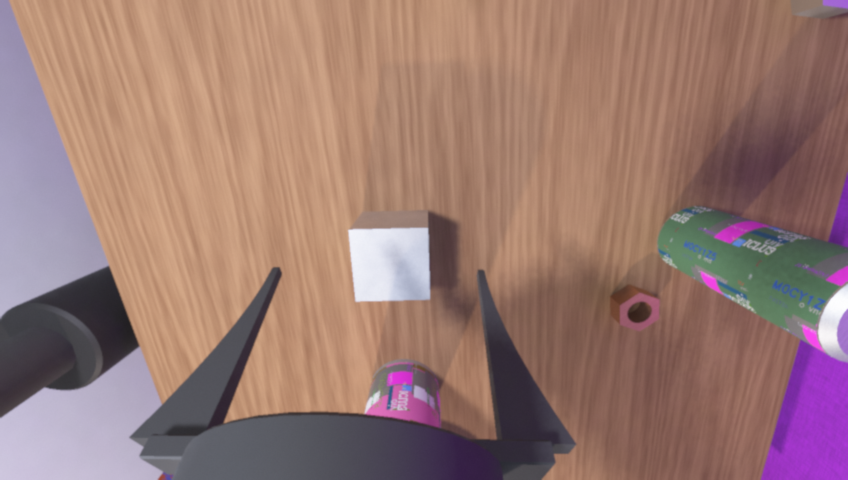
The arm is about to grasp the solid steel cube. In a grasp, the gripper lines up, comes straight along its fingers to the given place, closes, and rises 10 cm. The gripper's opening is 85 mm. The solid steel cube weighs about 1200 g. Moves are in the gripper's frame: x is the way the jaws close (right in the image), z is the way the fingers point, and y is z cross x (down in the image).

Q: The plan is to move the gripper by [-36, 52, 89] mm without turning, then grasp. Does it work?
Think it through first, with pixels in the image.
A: Open fingertips: [289, 226] and [407, 228]
Their height above the table: 38 mm
Way in: a finger hits the solid steel cube at [409, 247].
Answer: No.

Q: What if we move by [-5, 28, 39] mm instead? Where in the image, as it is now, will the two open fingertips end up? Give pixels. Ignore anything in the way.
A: [307, 252] and [457, 254]

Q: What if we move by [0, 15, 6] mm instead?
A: [293, 282] and [472, 284]

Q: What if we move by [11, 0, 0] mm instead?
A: [305, 270] and [502, 272]

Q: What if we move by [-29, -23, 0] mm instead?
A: [191, 229] and [409, 231]
